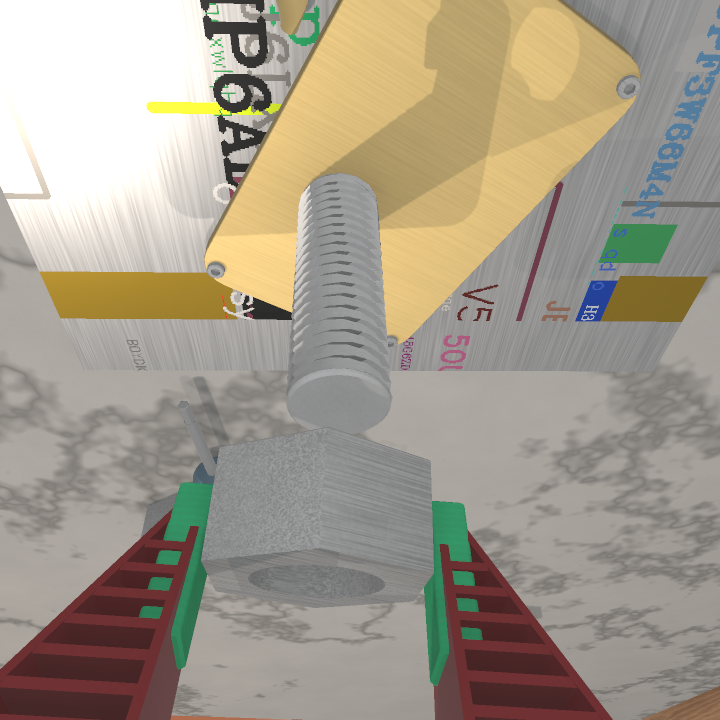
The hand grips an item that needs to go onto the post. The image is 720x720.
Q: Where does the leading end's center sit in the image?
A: (323, 476)

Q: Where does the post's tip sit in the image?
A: (338, 407)

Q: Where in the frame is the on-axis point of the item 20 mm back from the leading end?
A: (317, 580)

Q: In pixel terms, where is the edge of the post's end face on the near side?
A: (339, 375)

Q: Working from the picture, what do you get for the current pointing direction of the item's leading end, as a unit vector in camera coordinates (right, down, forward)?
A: [0.03, -0.84, 0.54]

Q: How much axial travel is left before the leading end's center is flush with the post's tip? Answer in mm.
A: 18.9 mm

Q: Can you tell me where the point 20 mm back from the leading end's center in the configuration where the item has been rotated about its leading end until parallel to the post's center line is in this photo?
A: (322, 574)

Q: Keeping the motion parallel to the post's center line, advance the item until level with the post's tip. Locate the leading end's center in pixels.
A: (325, 400)

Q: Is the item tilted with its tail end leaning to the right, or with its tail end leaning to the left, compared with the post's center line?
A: left

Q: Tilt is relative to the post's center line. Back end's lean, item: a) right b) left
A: b

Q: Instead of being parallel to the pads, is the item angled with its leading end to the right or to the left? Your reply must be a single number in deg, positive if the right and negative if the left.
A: -1.0

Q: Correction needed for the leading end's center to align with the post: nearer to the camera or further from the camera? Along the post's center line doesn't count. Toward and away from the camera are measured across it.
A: further

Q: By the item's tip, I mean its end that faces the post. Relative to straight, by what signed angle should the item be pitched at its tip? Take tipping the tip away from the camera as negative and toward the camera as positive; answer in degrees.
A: -9.2°

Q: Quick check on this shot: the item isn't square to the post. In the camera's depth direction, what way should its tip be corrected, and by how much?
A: Away from the camera, 9.2°

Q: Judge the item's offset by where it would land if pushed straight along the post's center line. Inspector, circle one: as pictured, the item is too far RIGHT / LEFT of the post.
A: Left
